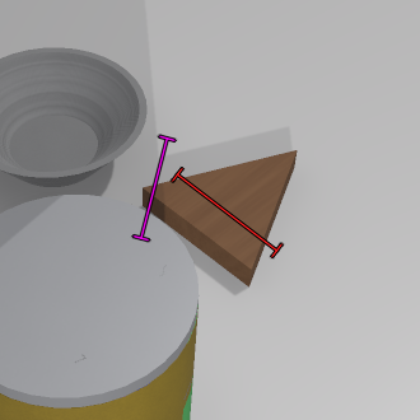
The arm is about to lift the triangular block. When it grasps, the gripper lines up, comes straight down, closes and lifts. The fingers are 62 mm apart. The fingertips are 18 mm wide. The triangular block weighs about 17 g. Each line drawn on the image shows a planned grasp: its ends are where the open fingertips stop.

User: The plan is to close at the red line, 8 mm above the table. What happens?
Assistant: It's held firmly, and lifts cleanly.
